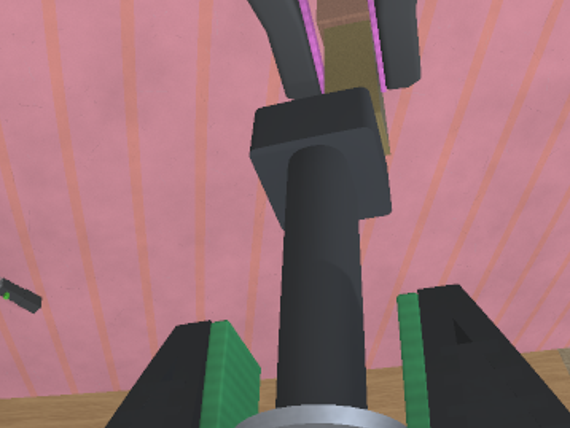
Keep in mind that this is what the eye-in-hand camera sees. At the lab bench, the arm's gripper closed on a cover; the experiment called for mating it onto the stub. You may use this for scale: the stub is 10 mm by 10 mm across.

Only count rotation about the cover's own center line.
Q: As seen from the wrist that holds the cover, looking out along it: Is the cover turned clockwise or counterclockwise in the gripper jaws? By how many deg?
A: 0°
